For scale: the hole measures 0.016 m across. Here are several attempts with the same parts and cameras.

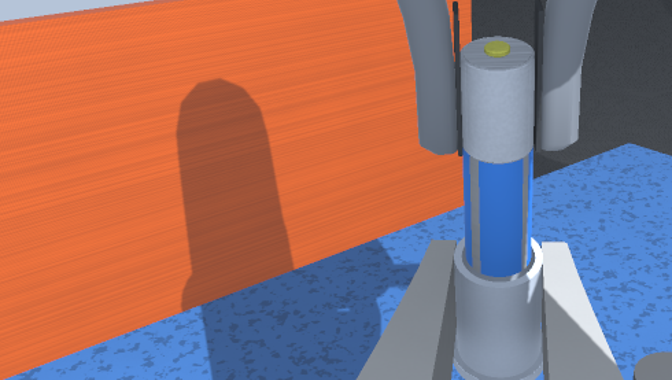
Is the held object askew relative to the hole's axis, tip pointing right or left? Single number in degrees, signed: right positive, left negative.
0.0
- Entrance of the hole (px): [498, 255]
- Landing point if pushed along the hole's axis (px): [498, 255]
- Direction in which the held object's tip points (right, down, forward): [0.04, 0.89, 0.46]
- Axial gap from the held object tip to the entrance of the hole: 0.1 mm

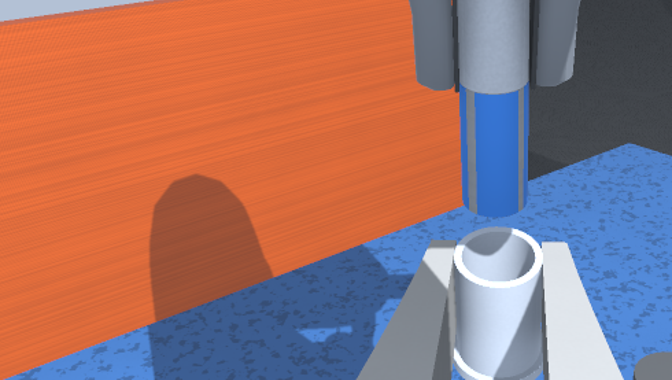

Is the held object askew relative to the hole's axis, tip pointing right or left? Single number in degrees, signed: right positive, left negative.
0.2
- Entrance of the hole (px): [498, 255]
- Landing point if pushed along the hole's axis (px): [495, 236]
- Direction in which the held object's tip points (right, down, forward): [0.04, 0.91, 0.40]
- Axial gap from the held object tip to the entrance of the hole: 10.4 mm

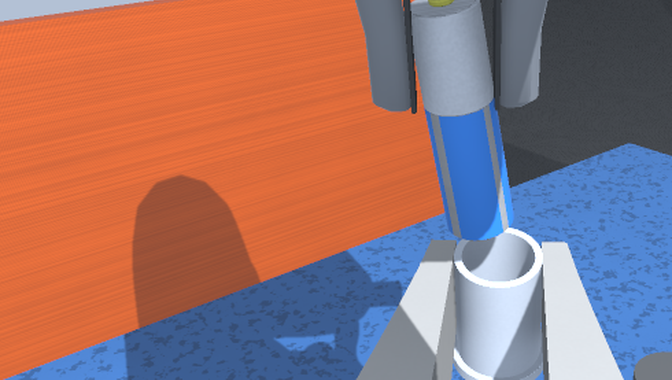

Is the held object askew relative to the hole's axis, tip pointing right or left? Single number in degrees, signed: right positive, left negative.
7.6
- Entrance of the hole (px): [498, 255]
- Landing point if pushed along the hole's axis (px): [481, 255]
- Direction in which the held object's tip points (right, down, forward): [0.17, 0.91, 0.39]
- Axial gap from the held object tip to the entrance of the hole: 9.5 mm

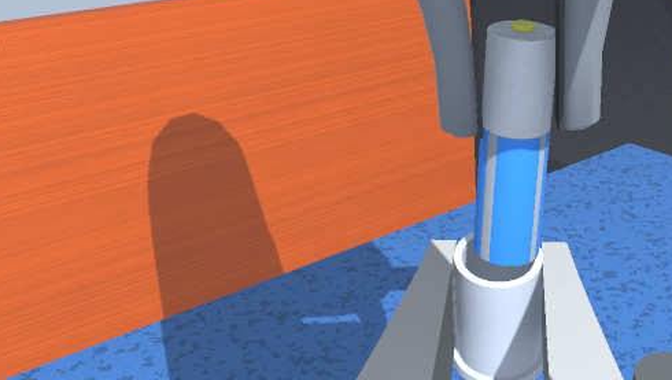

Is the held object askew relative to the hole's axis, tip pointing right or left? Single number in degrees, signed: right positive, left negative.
-4.0
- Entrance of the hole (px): [498, 255]
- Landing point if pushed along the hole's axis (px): [505, 254]
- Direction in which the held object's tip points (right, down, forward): [-0.04, 0.95, 0.31]
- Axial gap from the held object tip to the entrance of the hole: 1.3 mm

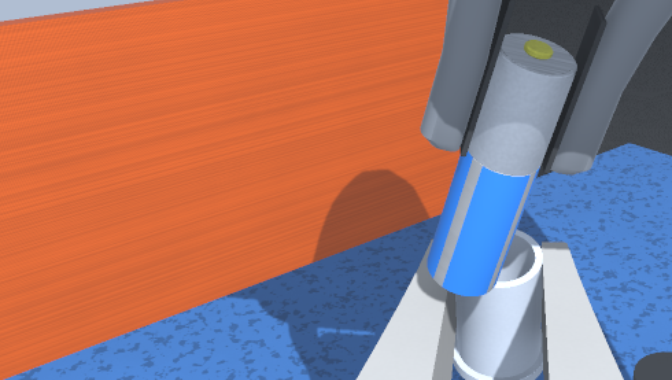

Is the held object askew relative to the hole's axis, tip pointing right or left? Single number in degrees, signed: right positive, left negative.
-16.2
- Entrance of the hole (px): [498, 255]
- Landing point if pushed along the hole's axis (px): [462, 306]
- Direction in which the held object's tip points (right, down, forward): [-0.24, 0.86, 0.46]
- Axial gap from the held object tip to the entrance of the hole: 9.6 mm

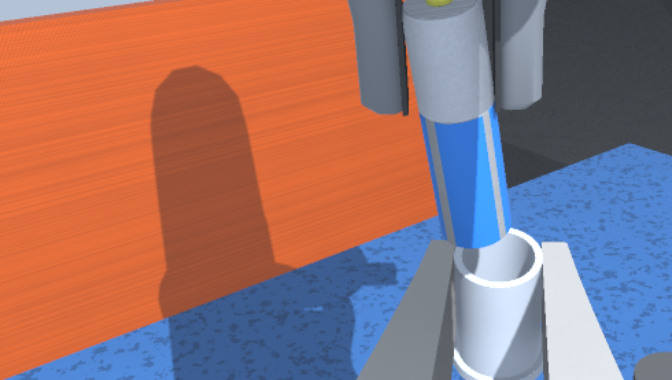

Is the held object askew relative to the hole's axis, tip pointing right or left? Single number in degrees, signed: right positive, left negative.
6.2
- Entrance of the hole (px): [498, 255]
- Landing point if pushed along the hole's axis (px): [477, 281]
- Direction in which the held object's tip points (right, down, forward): [0.15, 0.88, 0.46]
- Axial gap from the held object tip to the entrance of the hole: 14.8 mm

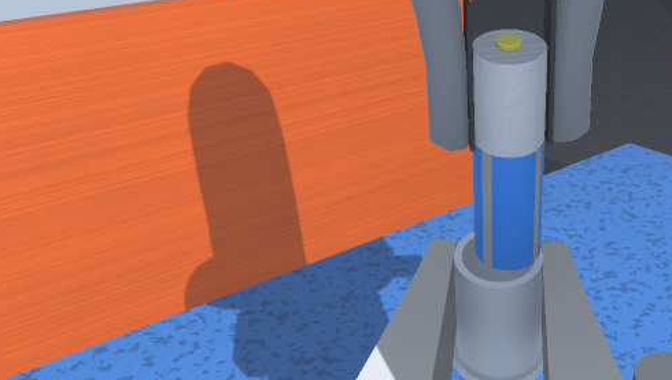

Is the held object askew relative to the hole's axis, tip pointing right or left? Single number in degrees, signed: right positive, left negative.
-0.3
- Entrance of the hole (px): [498, 255]
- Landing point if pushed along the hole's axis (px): [507, 255]
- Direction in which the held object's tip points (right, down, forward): [0.04, 0.87, 0.49]
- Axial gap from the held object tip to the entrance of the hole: 2.2 mm

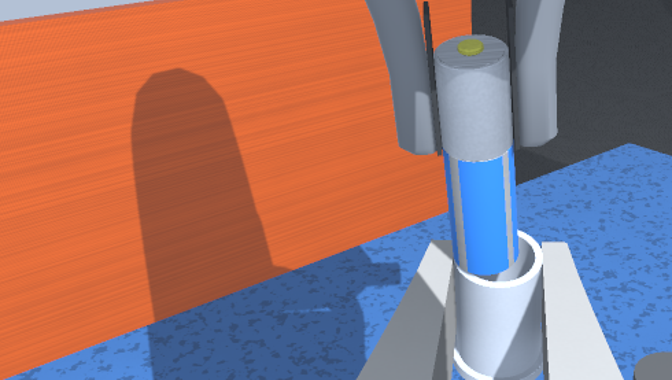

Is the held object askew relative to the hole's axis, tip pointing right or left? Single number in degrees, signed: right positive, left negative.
2.6
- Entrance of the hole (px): [498, 255]
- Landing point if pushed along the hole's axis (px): [486, 256]
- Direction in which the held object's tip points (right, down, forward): [0.09, 0.88, 0.46]
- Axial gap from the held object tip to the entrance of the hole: 0.9 mm
